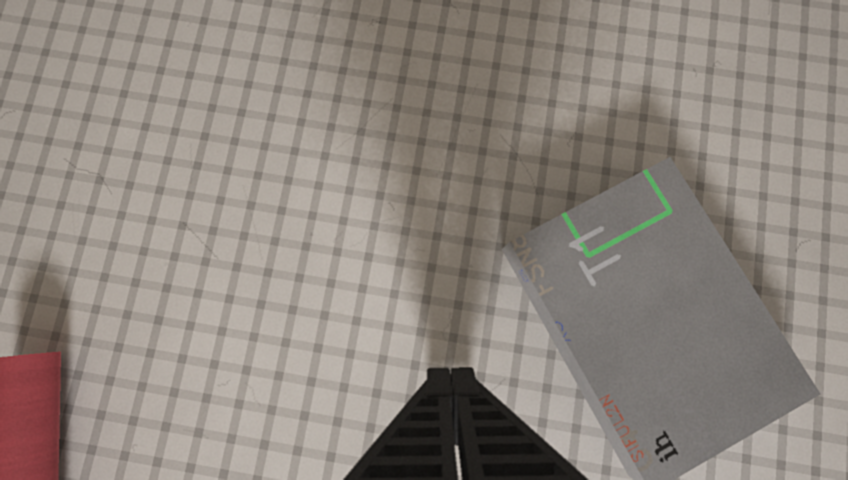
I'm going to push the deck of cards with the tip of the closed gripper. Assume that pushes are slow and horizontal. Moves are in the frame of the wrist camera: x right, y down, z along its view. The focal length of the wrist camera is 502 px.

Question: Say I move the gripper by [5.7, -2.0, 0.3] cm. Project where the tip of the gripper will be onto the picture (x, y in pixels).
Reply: [624, 327]

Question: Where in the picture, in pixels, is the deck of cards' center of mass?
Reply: [649, 316]

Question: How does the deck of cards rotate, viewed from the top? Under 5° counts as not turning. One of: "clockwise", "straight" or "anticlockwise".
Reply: straight

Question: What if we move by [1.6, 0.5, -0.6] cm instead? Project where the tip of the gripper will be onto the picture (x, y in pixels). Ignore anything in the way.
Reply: [504, 413]

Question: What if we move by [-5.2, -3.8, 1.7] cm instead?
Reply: [301, 270]

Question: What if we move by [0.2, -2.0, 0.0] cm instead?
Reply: [458, 329]
